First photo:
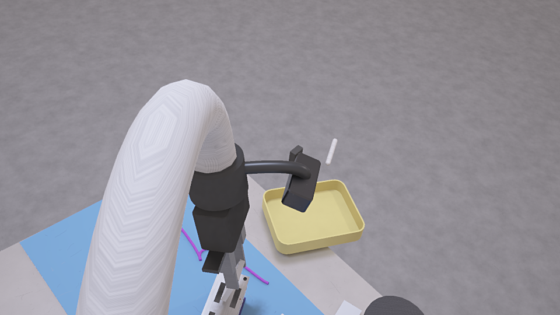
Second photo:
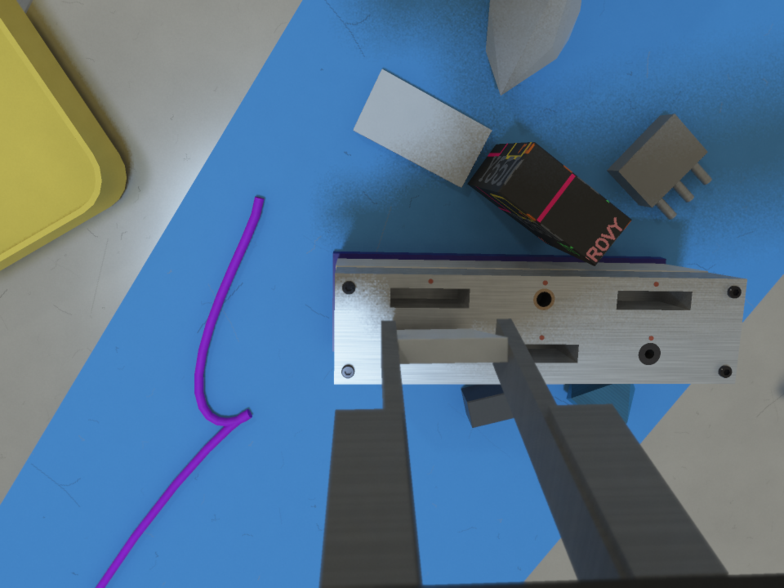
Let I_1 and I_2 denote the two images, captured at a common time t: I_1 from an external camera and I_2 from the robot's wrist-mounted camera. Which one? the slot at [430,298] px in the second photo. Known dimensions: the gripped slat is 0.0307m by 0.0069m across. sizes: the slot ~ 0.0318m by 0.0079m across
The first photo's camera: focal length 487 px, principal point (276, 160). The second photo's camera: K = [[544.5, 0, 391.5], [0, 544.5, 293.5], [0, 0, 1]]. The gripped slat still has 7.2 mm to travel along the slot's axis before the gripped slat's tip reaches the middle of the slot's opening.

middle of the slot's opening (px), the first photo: (235, 297)
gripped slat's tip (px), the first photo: (226, 291)
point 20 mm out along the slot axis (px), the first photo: (237, 290)
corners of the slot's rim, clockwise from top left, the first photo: (236, 286), (241, 288), (234, 308), (229, 306)
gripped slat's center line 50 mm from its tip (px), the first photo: (237, 273)
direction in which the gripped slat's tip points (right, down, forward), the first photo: [-0.36, 0.65, 0.67]
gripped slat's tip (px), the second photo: (430, 338)
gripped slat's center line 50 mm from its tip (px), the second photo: (448, 348)
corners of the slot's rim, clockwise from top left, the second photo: (390, 287), (469, 288), (469, 308), (390, 307)
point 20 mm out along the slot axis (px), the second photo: (438, 306)
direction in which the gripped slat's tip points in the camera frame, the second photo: [-0.04, 0.02, 1.00]
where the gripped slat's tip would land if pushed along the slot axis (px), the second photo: (427, 334)
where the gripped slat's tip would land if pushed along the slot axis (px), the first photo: (225, 293)
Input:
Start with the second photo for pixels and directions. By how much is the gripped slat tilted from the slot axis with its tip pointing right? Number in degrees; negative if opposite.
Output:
+2.0
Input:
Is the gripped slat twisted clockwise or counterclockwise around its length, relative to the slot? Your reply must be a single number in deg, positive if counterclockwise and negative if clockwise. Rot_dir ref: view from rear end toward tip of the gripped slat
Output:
+1.5
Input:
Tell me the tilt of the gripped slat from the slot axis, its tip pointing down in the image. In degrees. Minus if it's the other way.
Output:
+9.7
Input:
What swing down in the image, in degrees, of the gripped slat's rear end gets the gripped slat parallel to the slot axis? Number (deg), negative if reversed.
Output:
+9.7
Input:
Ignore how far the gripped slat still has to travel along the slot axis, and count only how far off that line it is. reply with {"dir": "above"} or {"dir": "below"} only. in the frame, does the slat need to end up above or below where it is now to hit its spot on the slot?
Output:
{"dir": "above"}
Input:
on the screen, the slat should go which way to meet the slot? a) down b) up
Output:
b
